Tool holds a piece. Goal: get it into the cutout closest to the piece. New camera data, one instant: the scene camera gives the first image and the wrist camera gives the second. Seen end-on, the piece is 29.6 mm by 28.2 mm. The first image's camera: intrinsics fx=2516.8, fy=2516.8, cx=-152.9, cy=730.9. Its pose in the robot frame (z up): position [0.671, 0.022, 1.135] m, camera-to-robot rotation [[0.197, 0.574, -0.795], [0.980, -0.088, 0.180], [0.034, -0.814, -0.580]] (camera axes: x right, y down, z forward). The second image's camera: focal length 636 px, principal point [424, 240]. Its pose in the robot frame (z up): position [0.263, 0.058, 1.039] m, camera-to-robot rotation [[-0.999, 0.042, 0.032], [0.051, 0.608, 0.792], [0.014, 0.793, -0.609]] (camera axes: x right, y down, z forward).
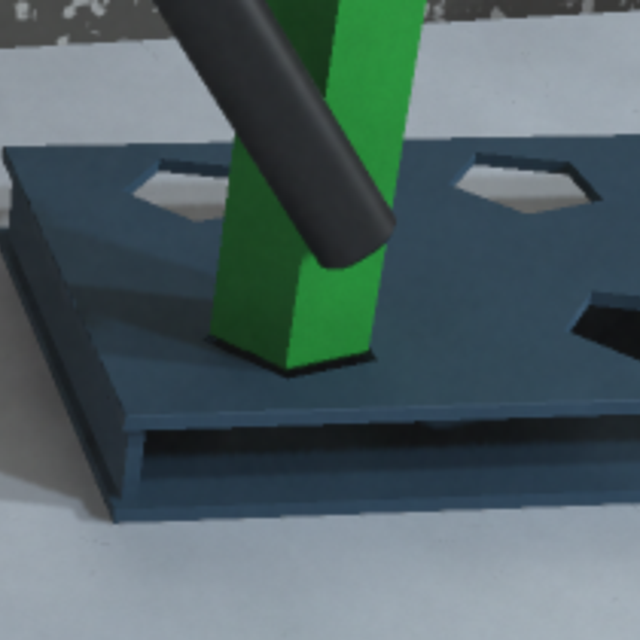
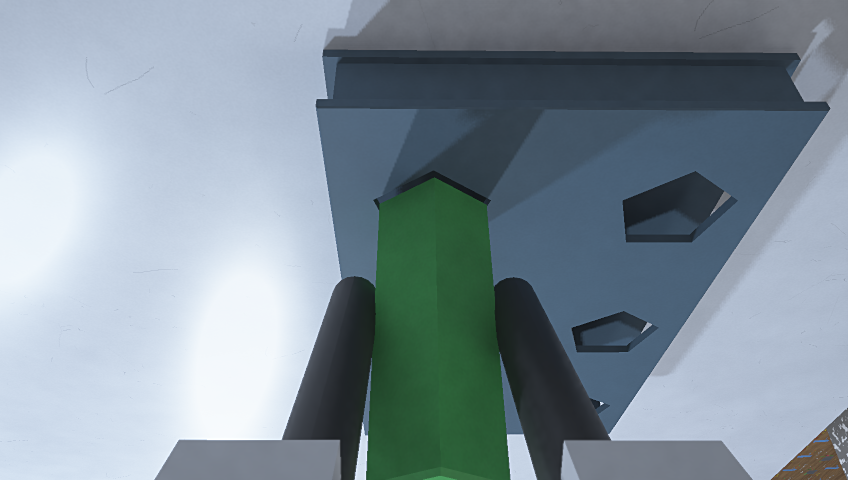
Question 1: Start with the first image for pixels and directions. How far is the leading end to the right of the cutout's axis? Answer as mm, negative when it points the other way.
-0.5
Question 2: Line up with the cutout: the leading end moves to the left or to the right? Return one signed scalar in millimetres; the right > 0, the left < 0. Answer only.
0.5
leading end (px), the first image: [288, 335]
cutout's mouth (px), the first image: [291, 337]
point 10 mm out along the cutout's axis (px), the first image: [298, 289]
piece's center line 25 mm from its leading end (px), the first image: [306, 213]
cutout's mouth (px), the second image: [431, 212]
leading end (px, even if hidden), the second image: [432, 212]
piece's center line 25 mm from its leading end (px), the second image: [433, 285]
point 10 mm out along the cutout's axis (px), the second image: [432, 240]
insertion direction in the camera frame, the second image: [-0.01, -0.79, 0.61]
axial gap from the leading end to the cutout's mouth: 0.3 mm
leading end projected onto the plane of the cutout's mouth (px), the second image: [432, 211]
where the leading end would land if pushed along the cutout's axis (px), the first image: [288, 337]
